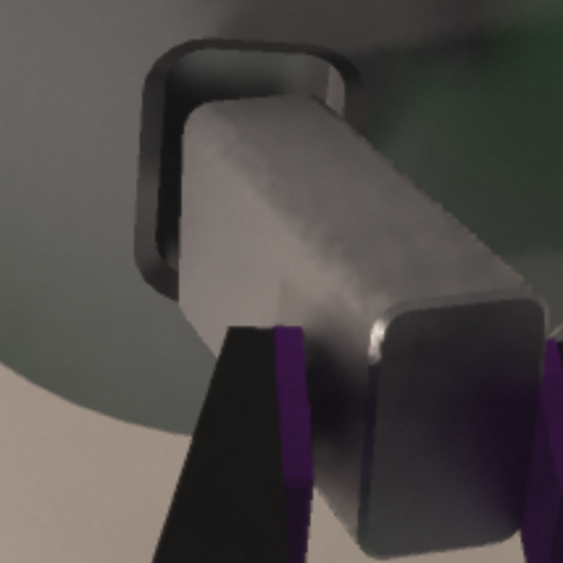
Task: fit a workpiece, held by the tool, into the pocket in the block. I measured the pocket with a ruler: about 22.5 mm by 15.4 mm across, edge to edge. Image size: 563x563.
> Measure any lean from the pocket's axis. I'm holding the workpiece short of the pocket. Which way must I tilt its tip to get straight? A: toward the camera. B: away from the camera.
A
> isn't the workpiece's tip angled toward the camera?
no
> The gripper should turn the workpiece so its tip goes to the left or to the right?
So the tip goes to the right.
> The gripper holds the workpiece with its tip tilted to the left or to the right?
The tip is tilted to the left.
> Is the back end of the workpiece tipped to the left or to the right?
right
